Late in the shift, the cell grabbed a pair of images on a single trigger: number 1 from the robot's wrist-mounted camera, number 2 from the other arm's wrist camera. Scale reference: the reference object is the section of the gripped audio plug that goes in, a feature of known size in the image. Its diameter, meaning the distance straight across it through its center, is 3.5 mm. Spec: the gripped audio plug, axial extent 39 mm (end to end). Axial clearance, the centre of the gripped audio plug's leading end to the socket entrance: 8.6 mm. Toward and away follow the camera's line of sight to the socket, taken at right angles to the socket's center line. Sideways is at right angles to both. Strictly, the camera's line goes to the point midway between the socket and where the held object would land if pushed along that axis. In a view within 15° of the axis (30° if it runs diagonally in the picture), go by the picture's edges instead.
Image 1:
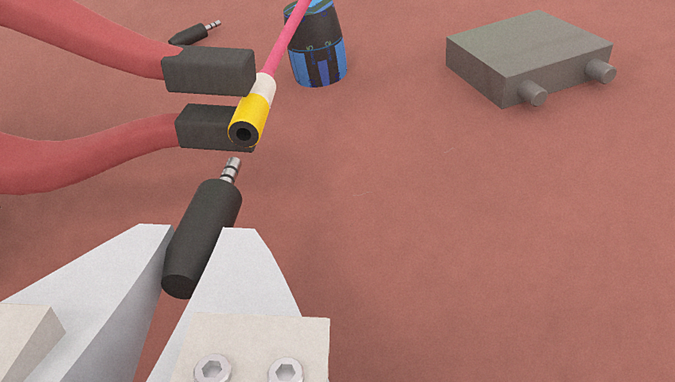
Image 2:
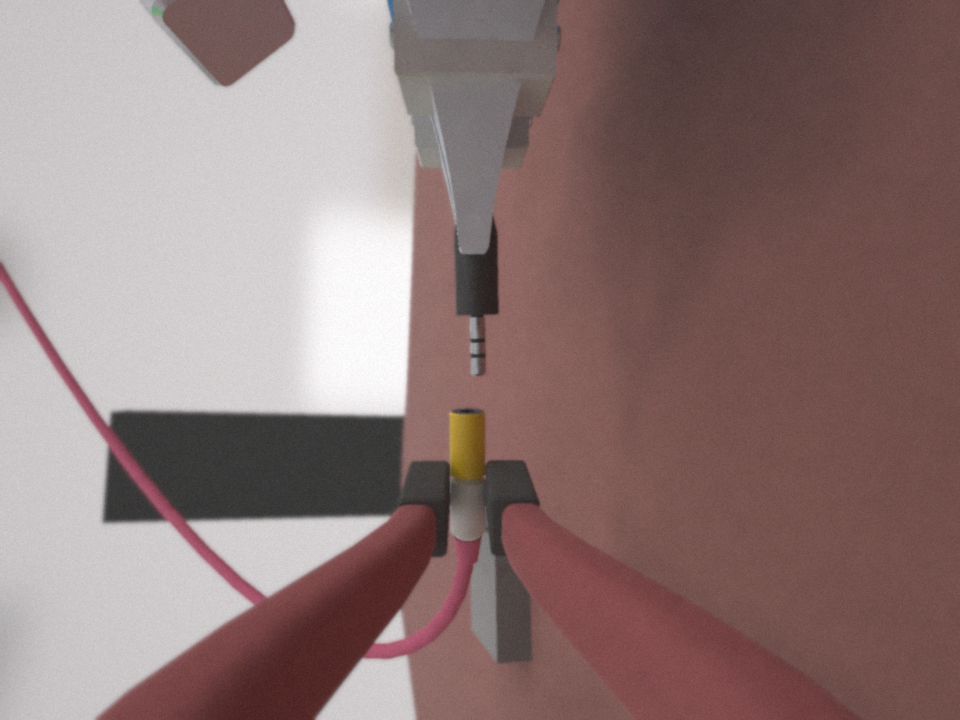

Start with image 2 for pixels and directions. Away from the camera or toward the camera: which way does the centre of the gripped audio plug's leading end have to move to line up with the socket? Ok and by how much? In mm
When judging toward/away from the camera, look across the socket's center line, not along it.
1 mm away
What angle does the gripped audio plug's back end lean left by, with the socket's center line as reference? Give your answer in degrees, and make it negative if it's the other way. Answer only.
1
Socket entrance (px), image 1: (243, 134)
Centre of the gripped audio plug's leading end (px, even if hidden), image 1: (235, 161)
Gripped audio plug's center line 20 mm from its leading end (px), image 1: (211, 214)
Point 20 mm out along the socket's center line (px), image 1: (225, 181)
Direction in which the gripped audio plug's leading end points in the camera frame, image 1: [0.06, -0.60, 0.80]
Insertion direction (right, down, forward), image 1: [0.03, -0.62, 0.79]
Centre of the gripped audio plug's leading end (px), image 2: (478, 375)
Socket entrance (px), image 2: (467, 411)
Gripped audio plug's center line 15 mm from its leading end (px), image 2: (477, 310)
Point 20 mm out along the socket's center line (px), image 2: (467, 326)
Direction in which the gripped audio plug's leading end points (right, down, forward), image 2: [0.02, 0.99, 0.11]
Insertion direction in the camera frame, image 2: [0.00, 1.00, 0.09]
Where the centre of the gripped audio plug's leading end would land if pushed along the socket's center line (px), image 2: (478, 411)
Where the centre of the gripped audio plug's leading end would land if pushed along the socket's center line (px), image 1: (242, 142)
